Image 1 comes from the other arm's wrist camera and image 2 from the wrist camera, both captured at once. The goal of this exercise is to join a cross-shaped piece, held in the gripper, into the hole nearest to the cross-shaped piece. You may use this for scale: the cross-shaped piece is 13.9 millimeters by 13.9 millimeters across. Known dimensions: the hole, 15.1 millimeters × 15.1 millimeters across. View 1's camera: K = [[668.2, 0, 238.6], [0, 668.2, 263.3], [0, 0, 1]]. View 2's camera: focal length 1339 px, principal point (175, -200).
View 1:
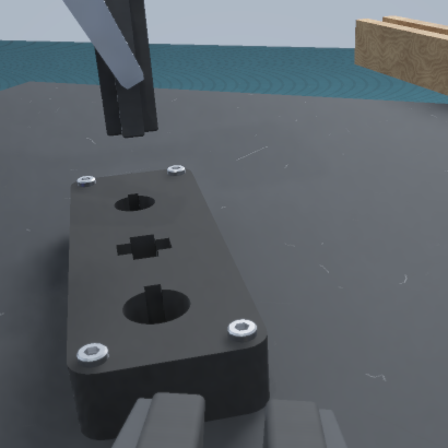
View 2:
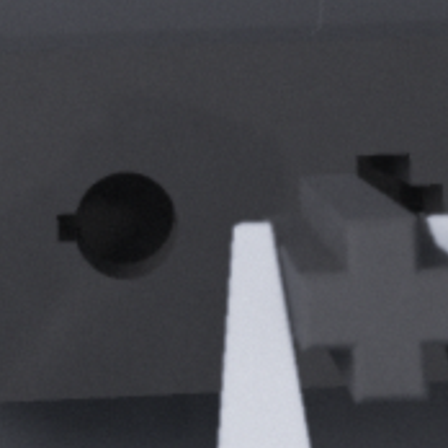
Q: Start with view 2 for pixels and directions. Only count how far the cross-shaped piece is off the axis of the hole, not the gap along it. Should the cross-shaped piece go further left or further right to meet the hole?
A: right
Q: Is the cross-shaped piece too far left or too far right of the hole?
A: left
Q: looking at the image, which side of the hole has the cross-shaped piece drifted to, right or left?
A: left
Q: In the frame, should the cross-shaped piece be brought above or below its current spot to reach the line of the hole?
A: Below
